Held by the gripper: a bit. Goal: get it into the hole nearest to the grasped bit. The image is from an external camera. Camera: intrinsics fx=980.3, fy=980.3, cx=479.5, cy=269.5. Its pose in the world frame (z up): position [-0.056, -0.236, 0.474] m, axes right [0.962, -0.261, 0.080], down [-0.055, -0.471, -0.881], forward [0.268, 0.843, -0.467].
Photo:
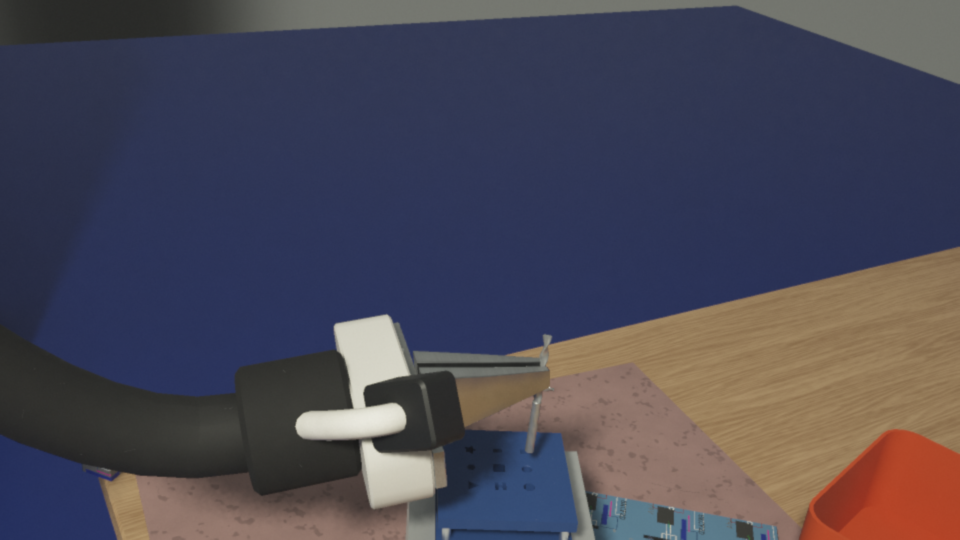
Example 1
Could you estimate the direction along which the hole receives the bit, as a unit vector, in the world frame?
[0.00, 0.00, -1.00]
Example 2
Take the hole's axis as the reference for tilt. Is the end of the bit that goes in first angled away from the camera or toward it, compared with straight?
toward
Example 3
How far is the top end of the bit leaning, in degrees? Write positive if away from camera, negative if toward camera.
+4°
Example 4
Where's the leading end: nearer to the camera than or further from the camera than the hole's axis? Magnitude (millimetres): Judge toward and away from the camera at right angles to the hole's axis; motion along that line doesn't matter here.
0.0 mm
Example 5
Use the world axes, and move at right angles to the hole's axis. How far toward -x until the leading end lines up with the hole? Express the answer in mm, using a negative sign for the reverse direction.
0.0
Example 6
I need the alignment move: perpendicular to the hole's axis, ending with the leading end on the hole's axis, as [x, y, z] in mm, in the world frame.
[0.0, 0.0, 0.0]
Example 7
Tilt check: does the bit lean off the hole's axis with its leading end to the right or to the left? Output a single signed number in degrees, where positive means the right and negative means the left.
-1
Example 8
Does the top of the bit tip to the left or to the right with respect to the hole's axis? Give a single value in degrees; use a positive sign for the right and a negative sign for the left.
+1
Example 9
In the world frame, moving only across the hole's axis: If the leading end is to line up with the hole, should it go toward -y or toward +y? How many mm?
0.0 mm
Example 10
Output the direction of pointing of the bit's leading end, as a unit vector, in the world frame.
[-0.05, -0.06, -1.00]
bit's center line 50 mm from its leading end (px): (541, 375)
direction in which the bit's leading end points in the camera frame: [-0.11, 0.91, 0.40]
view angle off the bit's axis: 56°
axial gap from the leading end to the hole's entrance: 12.9 mm
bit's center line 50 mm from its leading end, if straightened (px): (538, 379)
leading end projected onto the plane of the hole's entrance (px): (526, 469)
